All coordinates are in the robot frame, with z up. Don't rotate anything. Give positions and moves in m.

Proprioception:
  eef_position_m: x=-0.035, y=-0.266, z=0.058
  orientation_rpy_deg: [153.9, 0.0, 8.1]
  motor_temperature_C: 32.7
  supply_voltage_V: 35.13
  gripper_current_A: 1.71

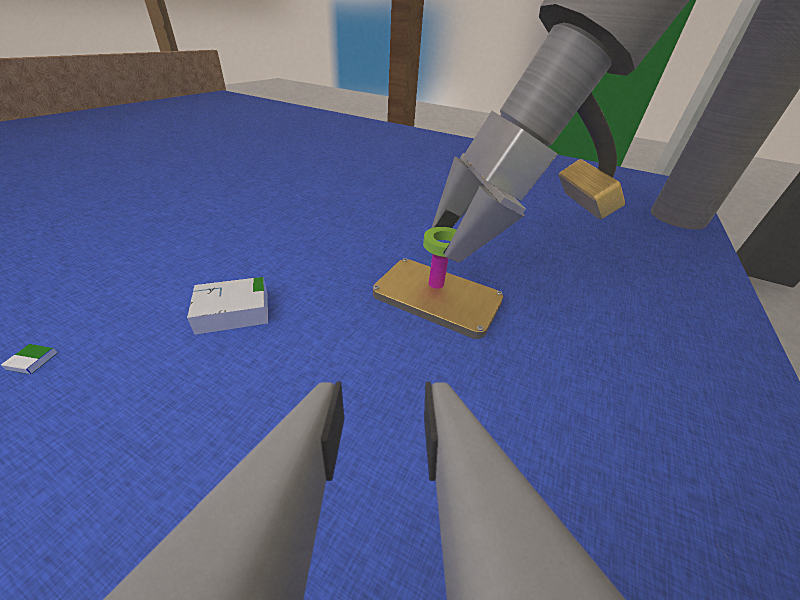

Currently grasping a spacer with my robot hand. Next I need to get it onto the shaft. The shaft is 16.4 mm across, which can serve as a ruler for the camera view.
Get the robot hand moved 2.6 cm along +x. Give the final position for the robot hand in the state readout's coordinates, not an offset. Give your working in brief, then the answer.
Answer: Now at x=-0.035, y=-0.266, z=0.058
Move by x=0.026, y=0.000, z=0.000
x: -0.035 + 0.026 = -0.009
y: -0.266 + 0.000 = -0.266
z: 0.058 + 0.000 = 0.058
Final answer: x=-0.009, y=-0.266, z=0.058
